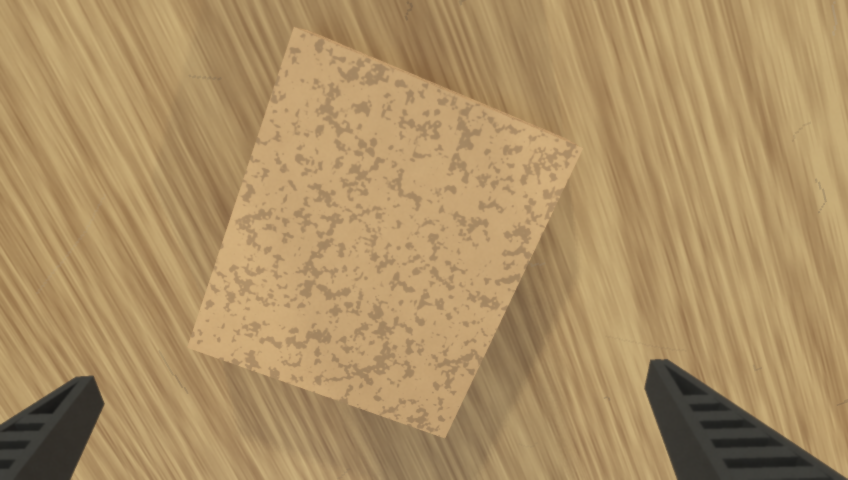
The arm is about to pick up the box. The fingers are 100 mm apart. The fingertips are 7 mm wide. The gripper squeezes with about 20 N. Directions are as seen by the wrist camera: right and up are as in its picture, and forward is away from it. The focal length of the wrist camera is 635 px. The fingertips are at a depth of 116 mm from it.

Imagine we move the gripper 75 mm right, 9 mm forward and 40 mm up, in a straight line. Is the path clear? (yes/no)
yes

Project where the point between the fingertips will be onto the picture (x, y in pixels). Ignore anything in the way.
(759, 169)

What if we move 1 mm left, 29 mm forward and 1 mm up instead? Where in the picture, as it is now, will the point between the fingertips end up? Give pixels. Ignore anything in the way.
(377, 347)

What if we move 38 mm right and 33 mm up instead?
(580, 201)
